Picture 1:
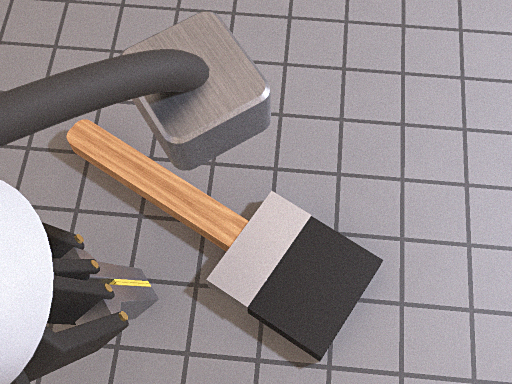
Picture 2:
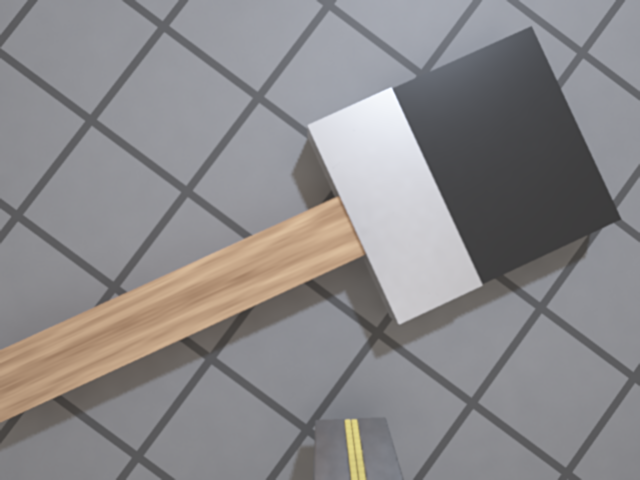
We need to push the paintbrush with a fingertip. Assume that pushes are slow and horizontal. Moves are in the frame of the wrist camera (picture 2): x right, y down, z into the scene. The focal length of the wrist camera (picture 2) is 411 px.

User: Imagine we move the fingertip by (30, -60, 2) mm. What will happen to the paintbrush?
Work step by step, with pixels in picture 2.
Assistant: The push goes from (350, 441) to (452, 233).
In picture 2, it goes mostly up.
The center of mass is at (354, 224).
The push's line passes right of the center of mass.
Pushing up, right of the center of mass, turns it counterclockwise.
Answer: It slides, and turns counterclockwise by about 15° (seen from above).
